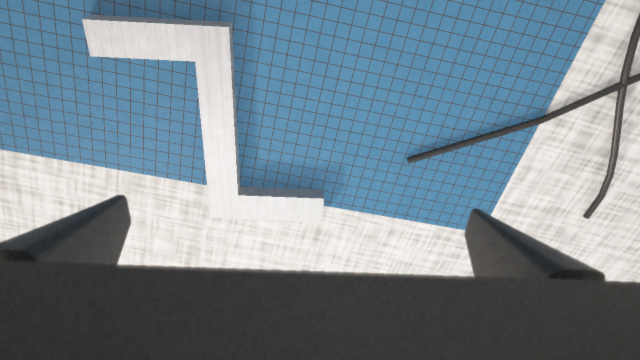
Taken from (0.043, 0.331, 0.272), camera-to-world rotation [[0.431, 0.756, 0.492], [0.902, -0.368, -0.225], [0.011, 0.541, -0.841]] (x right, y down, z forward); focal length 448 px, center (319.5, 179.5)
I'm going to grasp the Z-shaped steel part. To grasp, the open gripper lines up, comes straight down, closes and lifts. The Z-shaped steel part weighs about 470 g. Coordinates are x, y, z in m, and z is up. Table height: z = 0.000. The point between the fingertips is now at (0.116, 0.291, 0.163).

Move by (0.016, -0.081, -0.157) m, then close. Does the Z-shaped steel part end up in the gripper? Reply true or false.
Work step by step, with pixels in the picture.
Open fingertips: (128, 126) and (286, 133)
Their height above the table: 0.005 m
Way in: clear.
The fingers overlap it by 0.006 m from their tips.
Width at the pads: 0.020 m
Once gripped, the pads press on it head-on.
Weight: about 470 g
Center of mass: (220, 130), 0.000 m horizontally from the middle of where it's gripped
The pads can hold that.
Answer: true

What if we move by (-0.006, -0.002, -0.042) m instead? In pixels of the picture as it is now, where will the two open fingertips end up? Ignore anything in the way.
(153, 131) and (426, 143)

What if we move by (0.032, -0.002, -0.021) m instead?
(197, 239) and (468, 249)

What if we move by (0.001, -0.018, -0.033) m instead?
(122, 175) and (397, 187)

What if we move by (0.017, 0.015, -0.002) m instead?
(206, 226) and (526, 238)
